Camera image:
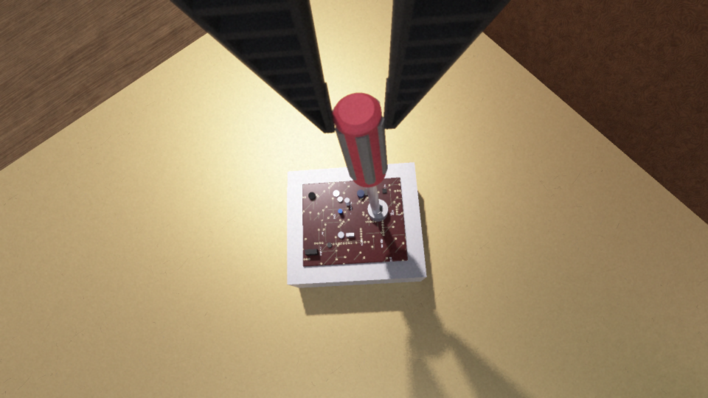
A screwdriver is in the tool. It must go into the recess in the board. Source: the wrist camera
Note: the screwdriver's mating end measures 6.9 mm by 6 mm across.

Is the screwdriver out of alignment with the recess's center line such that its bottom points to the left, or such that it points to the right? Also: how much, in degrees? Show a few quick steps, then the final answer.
Bottom at (375, 210)
50 mm back along its center line: (371, 185)
If it were straight, that would be at (375, 189)
The difference has a component of 3.8 px to the left
At about 1.56 px/mm, that's 3.8 / 1.56 = 2.4 mm
Its tail end leans asin(2.4 / 50) = 3° that way, so its bottom points to the right
=> right, 3 deg
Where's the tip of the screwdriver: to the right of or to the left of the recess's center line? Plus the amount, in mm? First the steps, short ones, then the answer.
Bottom at (375, 210), recess at (377, 208)
Gap along the axis ≈ 0.4 mm
Pushed straight in, it lands at (375, 210)
Its miss has a component of 2.0 px to the left
Scale that way ≈ 1.3 px/mm
Offset = 2.0 / 1.3 = 1.5 mm
=> left, 1.5 mm
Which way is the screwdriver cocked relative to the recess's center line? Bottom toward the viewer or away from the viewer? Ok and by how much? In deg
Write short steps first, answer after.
If it were straight, the screwdriver would be seen about 15° from end-on
It's seen about 19° from end-on
Its tail end leans 19 - 15 = 4° away from the viewer, so its bottom points toward the viewer
=> toward, 4 deg
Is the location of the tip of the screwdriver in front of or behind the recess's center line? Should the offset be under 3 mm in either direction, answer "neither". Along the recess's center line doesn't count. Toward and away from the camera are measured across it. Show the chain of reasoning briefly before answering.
Bottom at (375, 210), recess at (377, 208)
Gap along the axis ≈ 0.4 mm
Pushed straight in, it lands at (375, 210)
Its miss has a component of 1.5 px toward the viewer
Scale that way ≈ 1.25 px/mm
Offset = 1.5 / 1.25 = 1.2 mm
=> neither
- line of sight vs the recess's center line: 15 deg
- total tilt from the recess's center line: 5 deg
